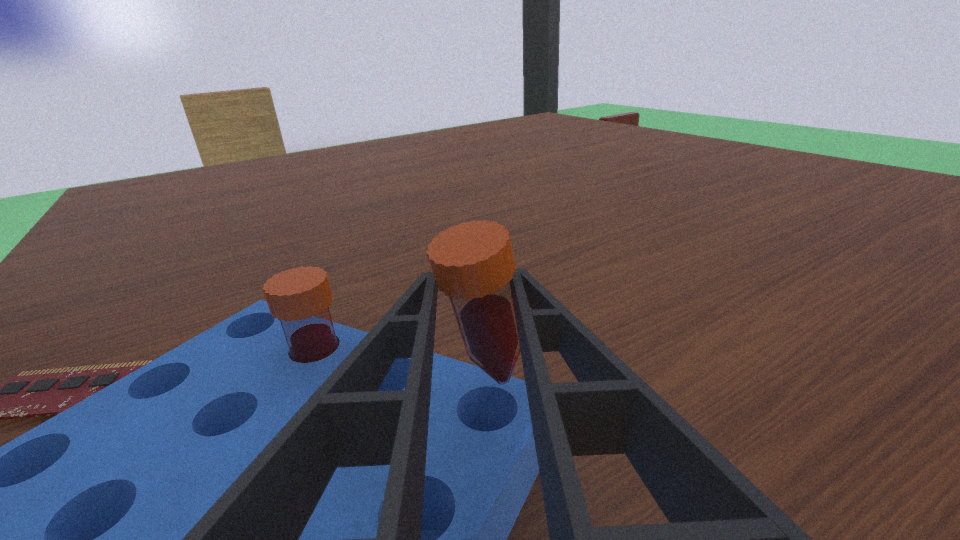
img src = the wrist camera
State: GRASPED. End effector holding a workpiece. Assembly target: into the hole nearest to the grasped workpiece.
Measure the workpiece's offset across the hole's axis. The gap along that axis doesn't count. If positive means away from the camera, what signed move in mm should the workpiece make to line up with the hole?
-8.2 mm
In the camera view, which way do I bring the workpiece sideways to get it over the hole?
To the left
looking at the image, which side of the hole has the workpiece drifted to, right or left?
right
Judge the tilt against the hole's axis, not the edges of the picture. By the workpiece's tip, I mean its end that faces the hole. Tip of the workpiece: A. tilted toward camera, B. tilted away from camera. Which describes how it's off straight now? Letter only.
B
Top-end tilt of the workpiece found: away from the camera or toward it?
The top end is tilted 7.1° toward the camera.
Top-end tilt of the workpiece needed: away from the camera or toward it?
The top end needs tilting 7.1° away from the camera.
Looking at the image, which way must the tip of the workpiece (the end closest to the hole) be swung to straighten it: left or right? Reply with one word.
left
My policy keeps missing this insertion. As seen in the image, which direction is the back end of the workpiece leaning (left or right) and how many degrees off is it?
Left, 8.6 degrees
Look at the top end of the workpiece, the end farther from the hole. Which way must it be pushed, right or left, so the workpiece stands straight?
Right
